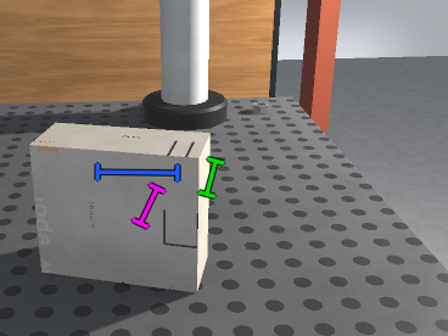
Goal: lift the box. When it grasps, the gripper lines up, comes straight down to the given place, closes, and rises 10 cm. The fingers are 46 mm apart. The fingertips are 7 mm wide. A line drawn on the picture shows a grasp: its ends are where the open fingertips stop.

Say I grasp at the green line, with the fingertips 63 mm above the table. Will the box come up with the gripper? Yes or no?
No
